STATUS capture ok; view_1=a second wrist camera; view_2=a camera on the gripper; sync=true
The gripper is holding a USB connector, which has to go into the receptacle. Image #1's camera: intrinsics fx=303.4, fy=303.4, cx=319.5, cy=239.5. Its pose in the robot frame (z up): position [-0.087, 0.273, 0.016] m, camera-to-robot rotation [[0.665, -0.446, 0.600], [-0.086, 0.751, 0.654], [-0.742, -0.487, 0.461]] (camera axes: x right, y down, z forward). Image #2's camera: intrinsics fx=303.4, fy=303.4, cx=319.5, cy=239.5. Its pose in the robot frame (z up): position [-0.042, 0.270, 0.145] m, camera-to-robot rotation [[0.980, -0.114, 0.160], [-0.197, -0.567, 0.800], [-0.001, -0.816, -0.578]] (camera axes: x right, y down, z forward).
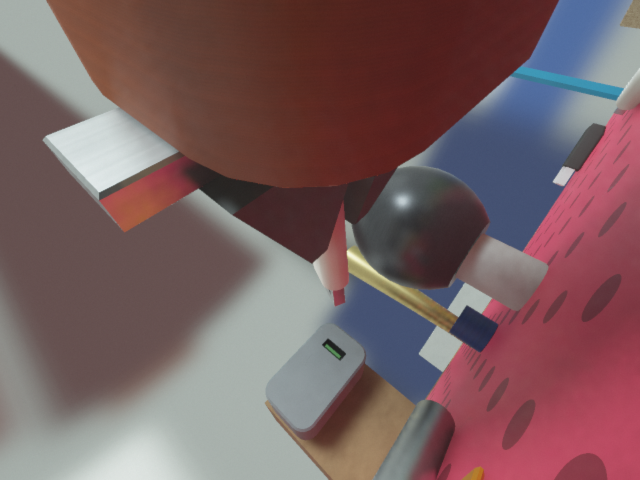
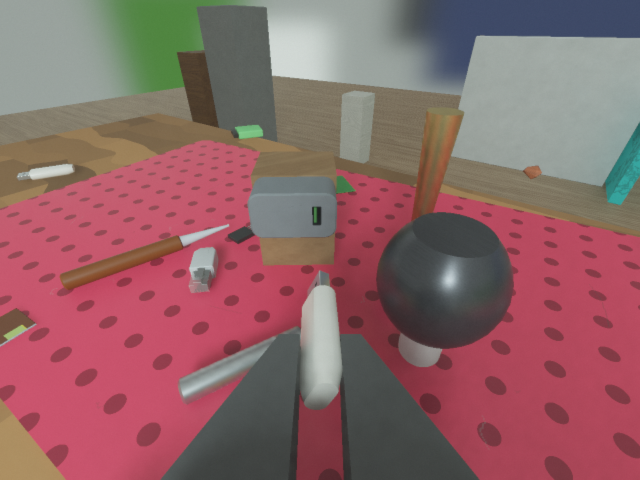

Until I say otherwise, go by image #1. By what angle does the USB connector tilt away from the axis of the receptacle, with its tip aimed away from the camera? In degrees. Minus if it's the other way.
-4.1
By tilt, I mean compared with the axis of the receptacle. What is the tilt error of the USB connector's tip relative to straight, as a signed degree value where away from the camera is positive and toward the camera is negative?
-4.1°
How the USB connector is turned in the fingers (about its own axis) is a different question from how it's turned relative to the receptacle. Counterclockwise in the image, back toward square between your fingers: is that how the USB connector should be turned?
Yes
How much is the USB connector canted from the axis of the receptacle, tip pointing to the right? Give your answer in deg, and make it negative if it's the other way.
4.7
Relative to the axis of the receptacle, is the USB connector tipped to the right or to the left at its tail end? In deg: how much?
4.7° left
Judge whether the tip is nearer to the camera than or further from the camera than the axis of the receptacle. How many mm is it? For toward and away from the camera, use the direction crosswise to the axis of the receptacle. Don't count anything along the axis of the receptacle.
0.0 mm
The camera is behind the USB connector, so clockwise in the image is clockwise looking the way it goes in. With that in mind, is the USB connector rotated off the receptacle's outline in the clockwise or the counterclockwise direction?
It's rotated off in the clockwise direction.
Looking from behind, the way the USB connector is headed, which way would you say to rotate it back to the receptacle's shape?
Counterclockwise.
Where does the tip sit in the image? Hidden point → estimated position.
(333, 292)
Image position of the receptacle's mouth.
(333, 349)
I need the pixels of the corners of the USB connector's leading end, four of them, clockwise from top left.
(322, 283), (333, 279), (345, 302), (334, 307)
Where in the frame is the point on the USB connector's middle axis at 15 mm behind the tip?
(330, 267)
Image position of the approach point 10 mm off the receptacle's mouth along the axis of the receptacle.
(333, 341)
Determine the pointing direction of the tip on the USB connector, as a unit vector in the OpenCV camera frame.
[0.11, 0.71, 0.69]
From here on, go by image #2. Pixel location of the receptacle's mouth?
(316, 216)
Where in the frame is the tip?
(318, 282)
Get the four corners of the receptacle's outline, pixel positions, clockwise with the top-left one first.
(312, 206), (321, 206), (321, 225), (312, 225)
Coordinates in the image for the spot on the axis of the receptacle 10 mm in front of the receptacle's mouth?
(316, 225)
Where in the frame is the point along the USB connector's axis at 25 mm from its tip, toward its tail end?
(319, 325)
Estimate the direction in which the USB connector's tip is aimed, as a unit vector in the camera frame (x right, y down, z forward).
[-0.02, -0.49, 0.87]
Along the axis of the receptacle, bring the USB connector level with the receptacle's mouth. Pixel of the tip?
(316, 215)
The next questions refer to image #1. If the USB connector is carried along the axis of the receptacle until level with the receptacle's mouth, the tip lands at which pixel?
(333, 349)
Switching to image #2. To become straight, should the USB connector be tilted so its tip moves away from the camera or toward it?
It should be tilted so its tip moves toward the camera.
